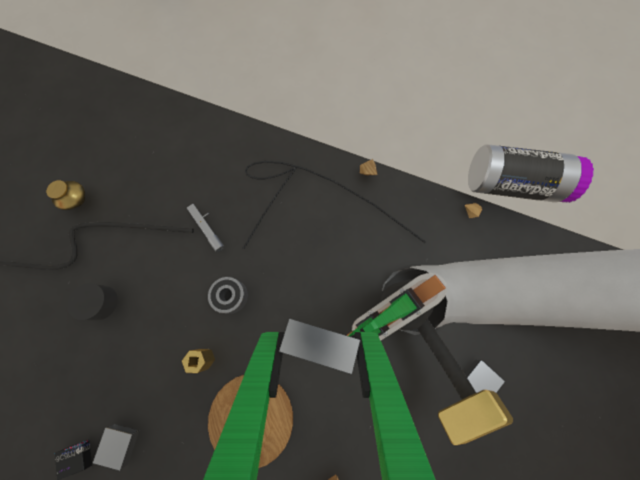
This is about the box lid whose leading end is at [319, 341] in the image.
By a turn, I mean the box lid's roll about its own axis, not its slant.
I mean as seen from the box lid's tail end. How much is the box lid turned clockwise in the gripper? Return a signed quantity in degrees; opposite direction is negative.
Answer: 16.3
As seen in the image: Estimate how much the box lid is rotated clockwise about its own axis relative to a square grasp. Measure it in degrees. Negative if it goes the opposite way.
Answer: 16.3
